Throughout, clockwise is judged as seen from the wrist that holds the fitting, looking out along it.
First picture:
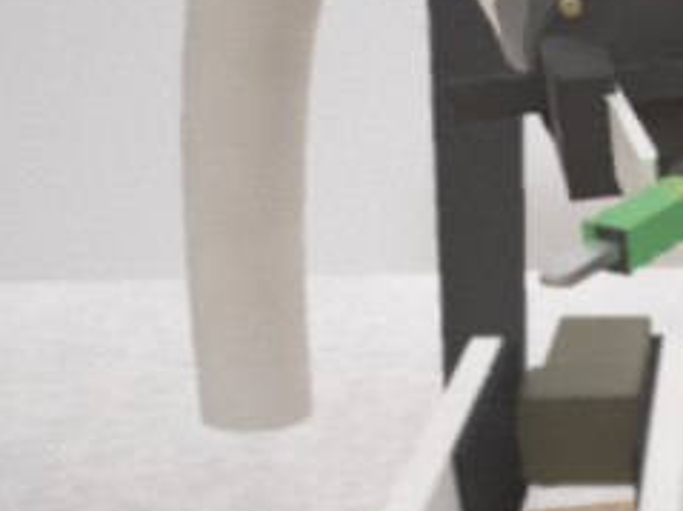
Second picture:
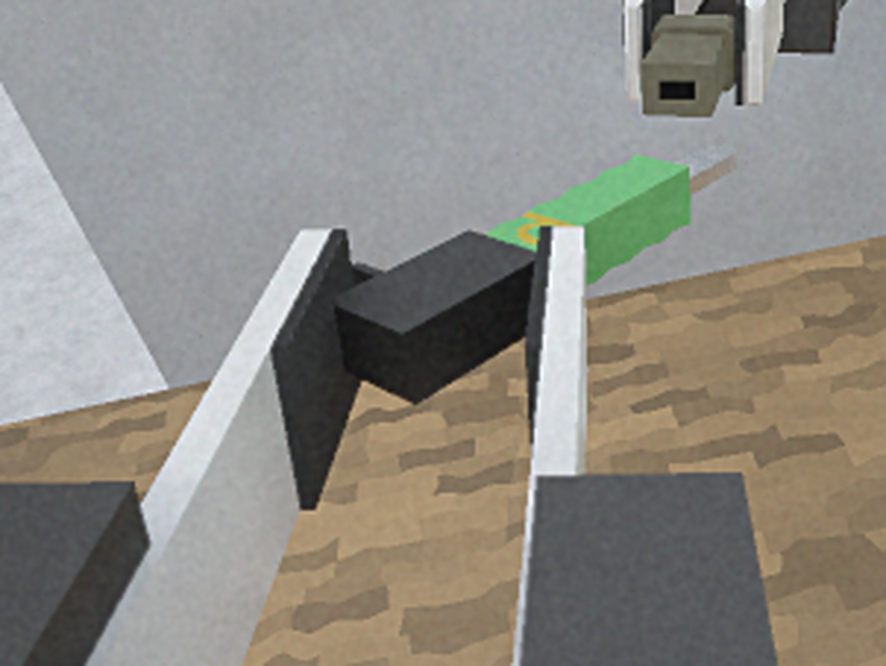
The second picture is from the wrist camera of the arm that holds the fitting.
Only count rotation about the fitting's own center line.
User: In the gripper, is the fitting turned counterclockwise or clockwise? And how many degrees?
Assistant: counterclockwise, 4 deg
